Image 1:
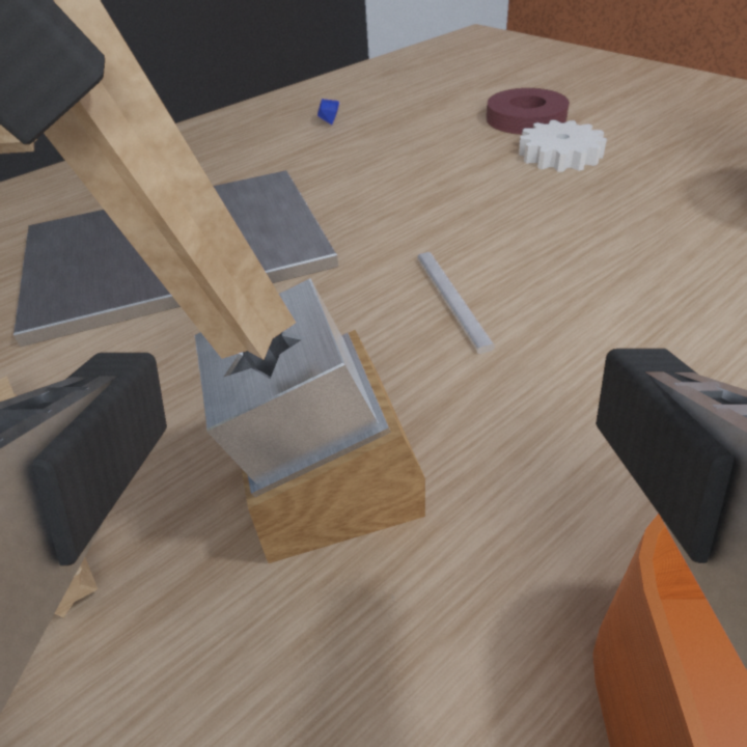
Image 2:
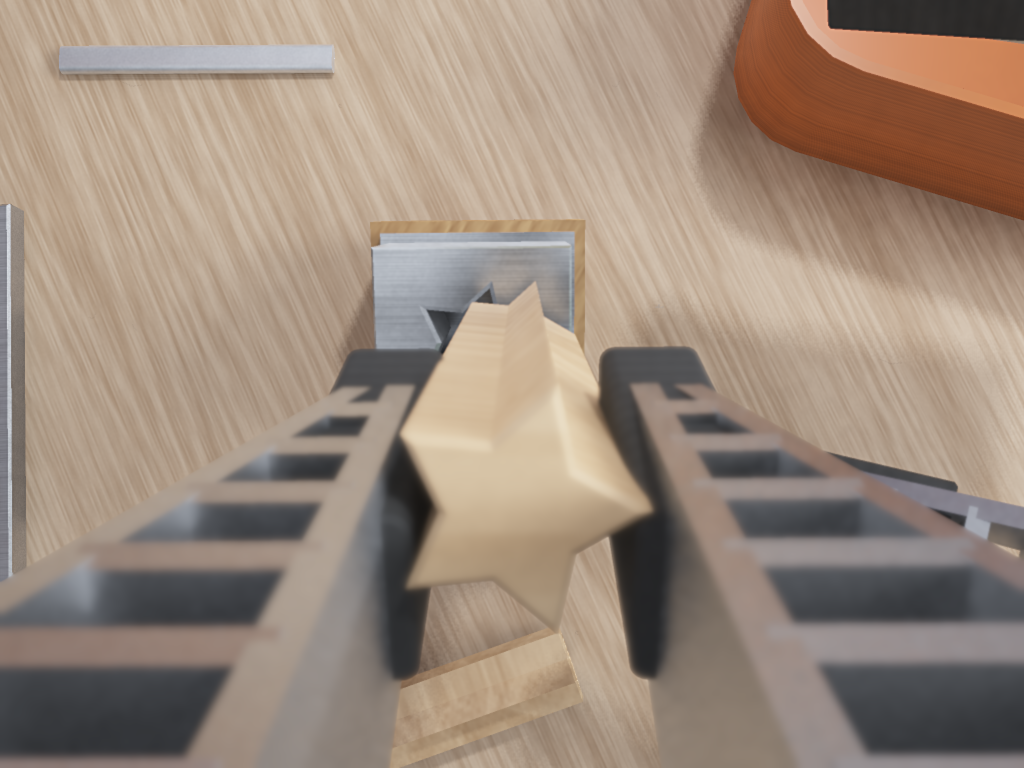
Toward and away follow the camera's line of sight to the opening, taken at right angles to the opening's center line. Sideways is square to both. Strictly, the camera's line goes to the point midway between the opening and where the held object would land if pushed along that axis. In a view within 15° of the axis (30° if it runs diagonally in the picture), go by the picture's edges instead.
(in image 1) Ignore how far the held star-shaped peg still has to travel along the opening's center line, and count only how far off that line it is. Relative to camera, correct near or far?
Far

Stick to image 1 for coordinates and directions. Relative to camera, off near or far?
Near

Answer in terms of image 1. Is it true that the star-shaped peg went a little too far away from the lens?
No

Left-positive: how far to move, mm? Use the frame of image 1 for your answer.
1.0 mm

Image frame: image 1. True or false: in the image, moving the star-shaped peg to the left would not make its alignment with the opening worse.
True
